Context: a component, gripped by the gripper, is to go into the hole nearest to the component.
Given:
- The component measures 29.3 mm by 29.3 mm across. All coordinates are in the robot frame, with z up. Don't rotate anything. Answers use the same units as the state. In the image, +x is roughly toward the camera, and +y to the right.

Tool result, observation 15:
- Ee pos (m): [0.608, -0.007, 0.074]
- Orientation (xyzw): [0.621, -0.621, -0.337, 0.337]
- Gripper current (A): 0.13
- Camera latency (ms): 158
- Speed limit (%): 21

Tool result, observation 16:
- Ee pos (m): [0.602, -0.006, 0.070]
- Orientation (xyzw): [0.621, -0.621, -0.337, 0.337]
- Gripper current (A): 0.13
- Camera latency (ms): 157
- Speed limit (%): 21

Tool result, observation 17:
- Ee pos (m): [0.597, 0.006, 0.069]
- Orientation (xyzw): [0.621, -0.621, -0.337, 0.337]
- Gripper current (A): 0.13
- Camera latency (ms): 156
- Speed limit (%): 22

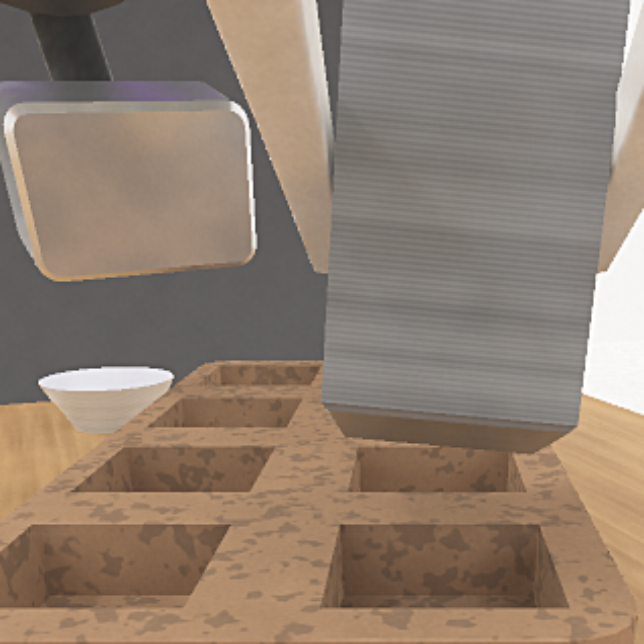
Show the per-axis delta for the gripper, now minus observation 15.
[-0.011, 0.013, -0.005]

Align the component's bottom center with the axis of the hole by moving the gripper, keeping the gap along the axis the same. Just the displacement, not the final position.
[0.005, 0.000, 0.000]
